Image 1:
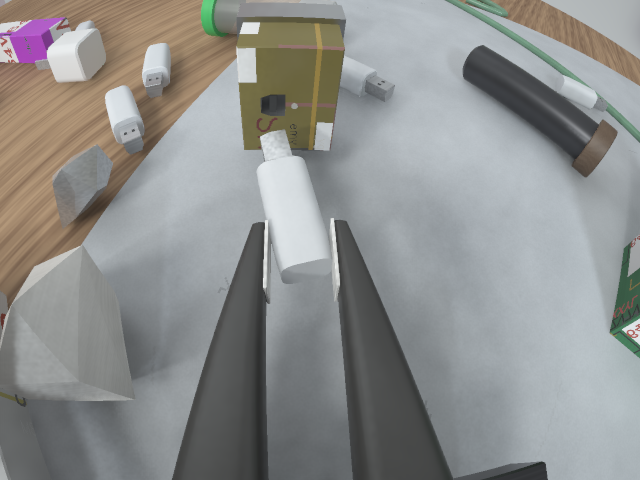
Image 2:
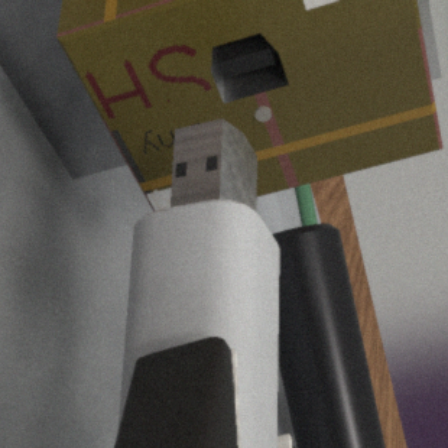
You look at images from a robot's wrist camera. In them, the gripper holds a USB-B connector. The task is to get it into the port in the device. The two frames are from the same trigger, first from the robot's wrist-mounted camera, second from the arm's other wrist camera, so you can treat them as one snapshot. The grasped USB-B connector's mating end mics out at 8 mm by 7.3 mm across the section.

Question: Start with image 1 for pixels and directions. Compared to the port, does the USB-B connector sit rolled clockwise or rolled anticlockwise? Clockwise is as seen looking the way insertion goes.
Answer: Anticlockwise
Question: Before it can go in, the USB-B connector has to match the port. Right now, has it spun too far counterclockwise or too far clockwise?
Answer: counterclockwise
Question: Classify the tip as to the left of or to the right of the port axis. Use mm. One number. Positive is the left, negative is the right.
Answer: -1
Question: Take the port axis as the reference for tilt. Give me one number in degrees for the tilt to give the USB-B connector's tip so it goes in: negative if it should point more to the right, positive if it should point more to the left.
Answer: -12.6°
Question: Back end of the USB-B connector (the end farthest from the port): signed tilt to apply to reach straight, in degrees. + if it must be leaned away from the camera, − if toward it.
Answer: -6.5°
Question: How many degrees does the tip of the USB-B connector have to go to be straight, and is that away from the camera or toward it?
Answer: 6.5°, away from the camera
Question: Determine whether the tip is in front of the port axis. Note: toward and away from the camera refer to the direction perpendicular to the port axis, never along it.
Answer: No
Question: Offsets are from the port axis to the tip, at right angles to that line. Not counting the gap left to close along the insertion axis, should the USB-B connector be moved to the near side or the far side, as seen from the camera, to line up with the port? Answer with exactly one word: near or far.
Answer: near
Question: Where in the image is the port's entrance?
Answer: [273, 105]
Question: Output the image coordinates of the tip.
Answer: [272, 140]
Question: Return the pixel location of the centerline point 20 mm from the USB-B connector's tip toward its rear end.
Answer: [287, 196]
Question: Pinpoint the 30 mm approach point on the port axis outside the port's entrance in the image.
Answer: [269, 176]
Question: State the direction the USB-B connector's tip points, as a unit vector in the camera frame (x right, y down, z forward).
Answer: [-0.26, -0.87, 0.41]
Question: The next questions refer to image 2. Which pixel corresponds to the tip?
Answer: [212, 142]
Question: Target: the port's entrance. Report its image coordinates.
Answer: [246, 68]
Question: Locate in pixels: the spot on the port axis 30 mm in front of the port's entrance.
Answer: [254, 254]
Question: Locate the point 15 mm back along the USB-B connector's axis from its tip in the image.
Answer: [206, 260]
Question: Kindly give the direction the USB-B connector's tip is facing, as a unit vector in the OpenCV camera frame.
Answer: [0.01, -0.94, 0.35]
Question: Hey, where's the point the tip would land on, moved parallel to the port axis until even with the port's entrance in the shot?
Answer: [211, 80]
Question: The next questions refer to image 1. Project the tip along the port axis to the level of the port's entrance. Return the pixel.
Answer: [274, 116]
